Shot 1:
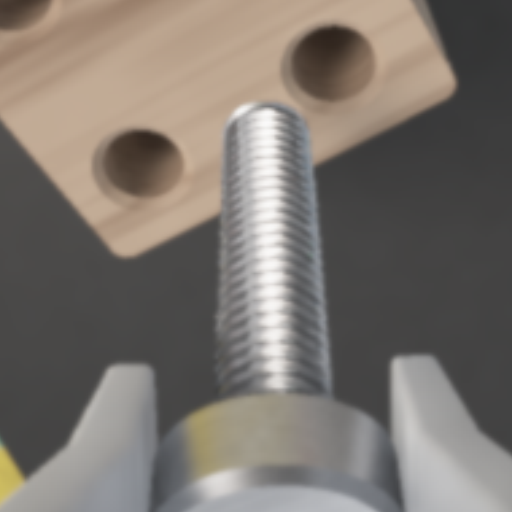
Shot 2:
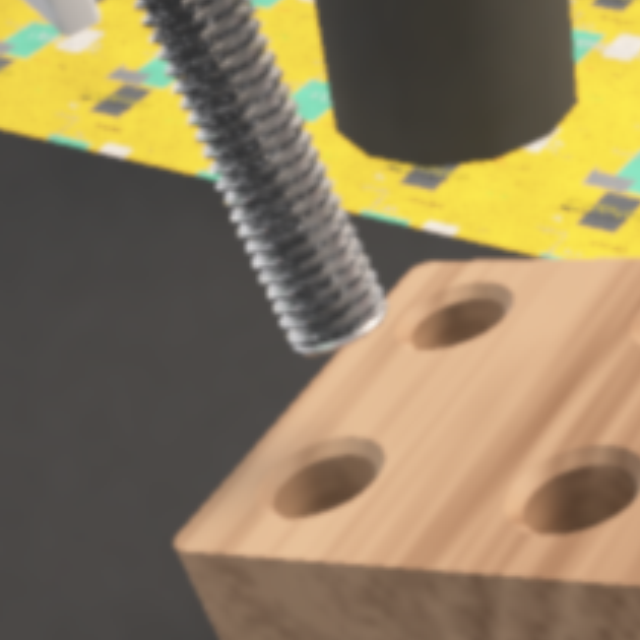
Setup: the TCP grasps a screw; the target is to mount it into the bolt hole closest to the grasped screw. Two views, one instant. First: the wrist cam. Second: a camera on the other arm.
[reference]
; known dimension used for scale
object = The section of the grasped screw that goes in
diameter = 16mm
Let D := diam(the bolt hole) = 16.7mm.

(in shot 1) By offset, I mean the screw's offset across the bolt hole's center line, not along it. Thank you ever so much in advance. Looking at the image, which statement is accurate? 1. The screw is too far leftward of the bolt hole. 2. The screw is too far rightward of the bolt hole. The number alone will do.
1

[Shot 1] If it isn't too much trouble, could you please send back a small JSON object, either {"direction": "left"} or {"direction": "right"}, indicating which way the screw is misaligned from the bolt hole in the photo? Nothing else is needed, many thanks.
{"direction": "left"}

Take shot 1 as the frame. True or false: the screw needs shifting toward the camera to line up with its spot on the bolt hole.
True

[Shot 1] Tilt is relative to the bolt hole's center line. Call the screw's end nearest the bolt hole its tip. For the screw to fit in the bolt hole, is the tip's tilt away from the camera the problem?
No
